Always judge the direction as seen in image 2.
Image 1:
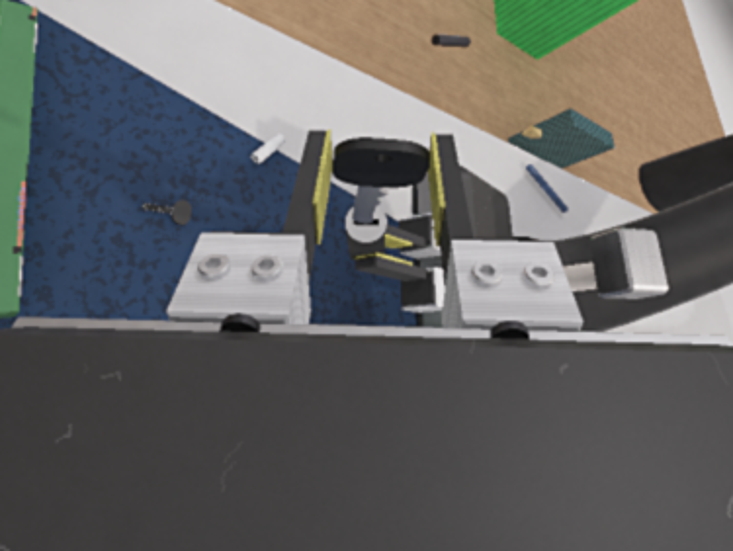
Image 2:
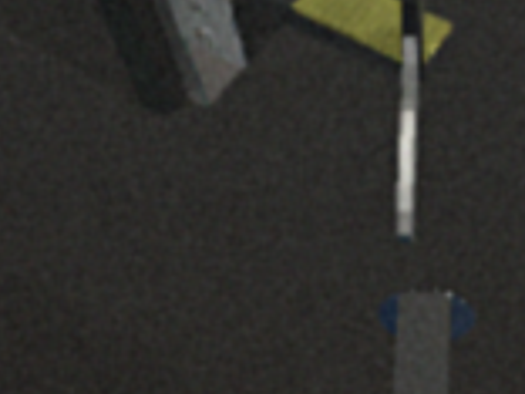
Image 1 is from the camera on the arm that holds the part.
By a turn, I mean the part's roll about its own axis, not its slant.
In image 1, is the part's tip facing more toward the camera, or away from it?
away
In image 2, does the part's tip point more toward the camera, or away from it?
toward
